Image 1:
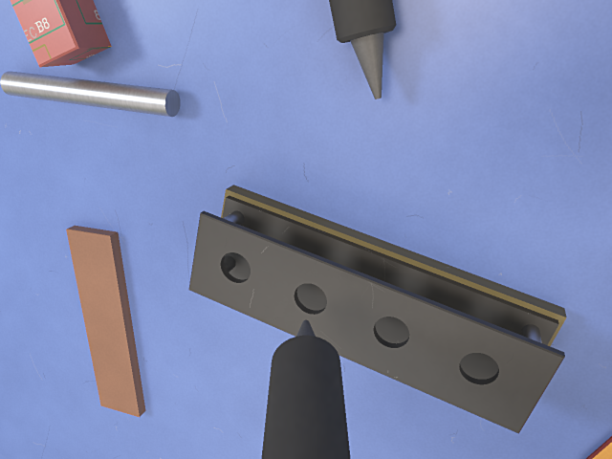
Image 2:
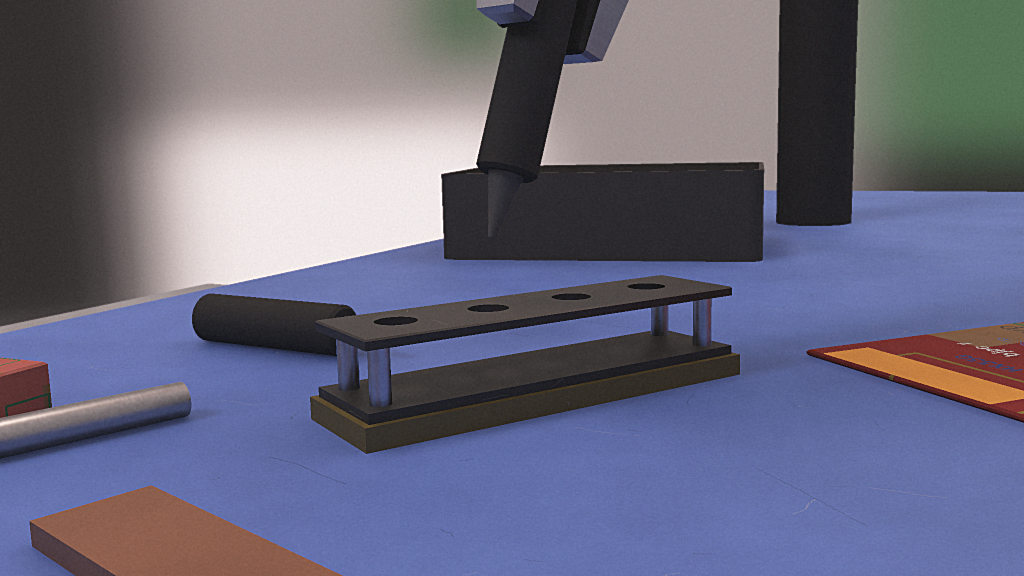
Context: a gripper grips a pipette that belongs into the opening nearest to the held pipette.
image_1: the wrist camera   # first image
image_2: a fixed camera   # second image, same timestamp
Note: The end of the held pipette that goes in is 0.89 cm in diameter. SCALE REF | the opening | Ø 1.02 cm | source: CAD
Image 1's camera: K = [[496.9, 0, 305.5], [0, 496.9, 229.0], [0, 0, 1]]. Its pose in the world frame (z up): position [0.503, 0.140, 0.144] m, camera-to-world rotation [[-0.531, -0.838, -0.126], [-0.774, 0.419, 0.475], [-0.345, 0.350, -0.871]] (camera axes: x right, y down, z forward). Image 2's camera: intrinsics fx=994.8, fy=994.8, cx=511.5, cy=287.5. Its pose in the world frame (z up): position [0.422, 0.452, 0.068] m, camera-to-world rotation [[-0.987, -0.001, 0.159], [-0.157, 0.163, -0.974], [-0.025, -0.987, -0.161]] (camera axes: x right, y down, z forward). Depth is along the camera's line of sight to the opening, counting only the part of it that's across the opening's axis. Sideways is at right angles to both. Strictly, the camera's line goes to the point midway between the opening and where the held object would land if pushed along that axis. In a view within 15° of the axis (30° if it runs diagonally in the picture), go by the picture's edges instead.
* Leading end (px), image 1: [305, 322]
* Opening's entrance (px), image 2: [488, 308]
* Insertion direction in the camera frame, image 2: [0.02, 0.99, 0.16]
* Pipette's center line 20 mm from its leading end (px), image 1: [305, 372]
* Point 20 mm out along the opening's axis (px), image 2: [485, 226]
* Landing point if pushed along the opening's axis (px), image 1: [326, 293]
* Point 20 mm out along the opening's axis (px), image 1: [284, 335]
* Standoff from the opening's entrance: 16.7 mm
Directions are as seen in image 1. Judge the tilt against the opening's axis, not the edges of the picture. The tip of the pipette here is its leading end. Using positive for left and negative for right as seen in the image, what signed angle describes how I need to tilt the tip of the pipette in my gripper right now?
-18°
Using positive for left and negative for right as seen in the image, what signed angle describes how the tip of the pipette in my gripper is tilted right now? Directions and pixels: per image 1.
18°
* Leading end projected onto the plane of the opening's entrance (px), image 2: [493, 304]
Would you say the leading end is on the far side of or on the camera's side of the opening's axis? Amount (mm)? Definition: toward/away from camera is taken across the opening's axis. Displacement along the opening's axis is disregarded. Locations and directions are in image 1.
4.9 mm to the camera's side
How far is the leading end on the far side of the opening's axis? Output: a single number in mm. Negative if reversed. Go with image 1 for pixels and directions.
-4.9
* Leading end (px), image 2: [491, 237]
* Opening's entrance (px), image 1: [310, 299]
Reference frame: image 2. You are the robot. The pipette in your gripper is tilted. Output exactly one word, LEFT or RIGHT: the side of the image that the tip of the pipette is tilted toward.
LEFT
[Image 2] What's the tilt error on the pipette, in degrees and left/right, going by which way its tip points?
14° left
